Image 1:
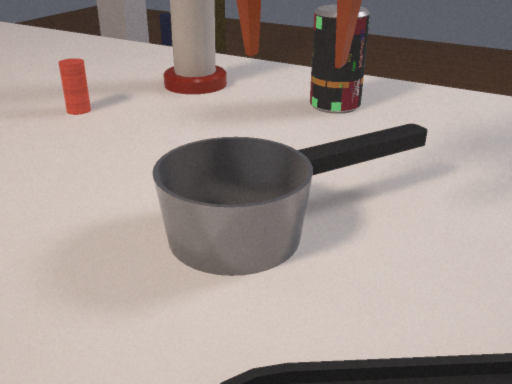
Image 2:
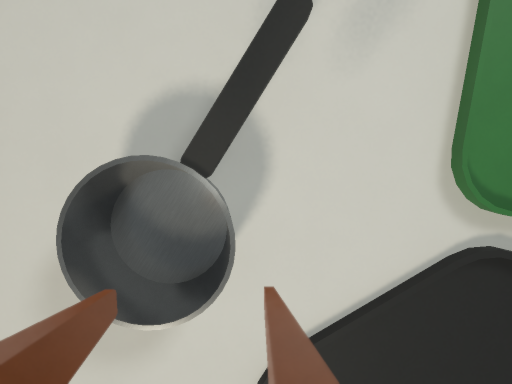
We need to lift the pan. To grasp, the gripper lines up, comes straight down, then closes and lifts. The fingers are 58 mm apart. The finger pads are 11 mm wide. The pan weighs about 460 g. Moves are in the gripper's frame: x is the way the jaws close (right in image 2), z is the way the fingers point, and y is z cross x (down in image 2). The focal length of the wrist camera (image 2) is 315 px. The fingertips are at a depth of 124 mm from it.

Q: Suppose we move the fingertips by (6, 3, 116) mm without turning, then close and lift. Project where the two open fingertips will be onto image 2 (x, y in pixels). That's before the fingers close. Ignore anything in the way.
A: (191, 237) and (267, 236)

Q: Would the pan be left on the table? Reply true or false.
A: false
